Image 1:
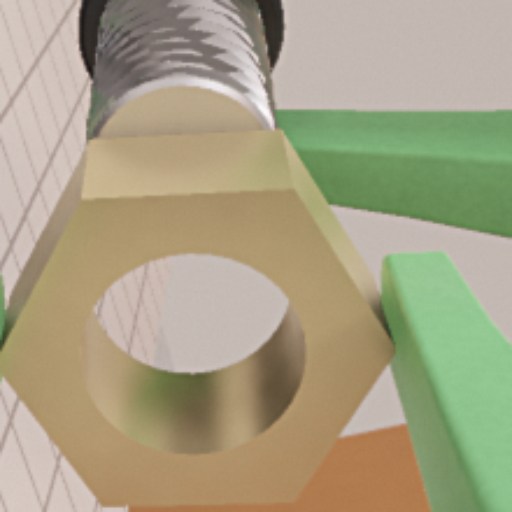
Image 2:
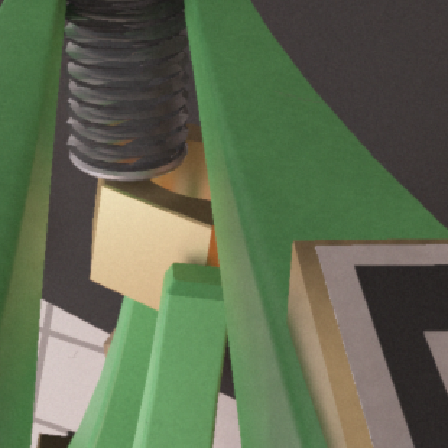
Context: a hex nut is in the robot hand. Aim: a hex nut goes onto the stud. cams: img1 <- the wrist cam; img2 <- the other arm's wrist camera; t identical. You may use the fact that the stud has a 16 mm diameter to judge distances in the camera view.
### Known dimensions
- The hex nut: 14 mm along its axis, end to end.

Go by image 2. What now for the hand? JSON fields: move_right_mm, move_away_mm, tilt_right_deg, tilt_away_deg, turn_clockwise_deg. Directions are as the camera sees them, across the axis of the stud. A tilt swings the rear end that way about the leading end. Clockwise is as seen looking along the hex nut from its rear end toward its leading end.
{"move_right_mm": -9.4, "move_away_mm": -0.1, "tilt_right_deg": 8, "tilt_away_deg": 1, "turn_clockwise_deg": 0}
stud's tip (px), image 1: (181, 169)
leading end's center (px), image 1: (189, 283)
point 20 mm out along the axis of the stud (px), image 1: (183, 306)
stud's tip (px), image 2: (128, 154)
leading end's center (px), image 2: (200, 168)
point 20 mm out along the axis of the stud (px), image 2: (131, 286)
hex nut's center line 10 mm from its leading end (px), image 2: (189, 235)
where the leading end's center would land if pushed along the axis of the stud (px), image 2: (200, 154)
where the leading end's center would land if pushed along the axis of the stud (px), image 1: (189, 270)
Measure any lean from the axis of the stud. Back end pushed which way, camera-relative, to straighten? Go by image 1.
Away from the camera.
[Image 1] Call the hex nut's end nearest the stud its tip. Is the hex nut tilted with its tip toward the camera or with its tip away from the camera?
It's tilted 8.1° with its tip away from the camera.
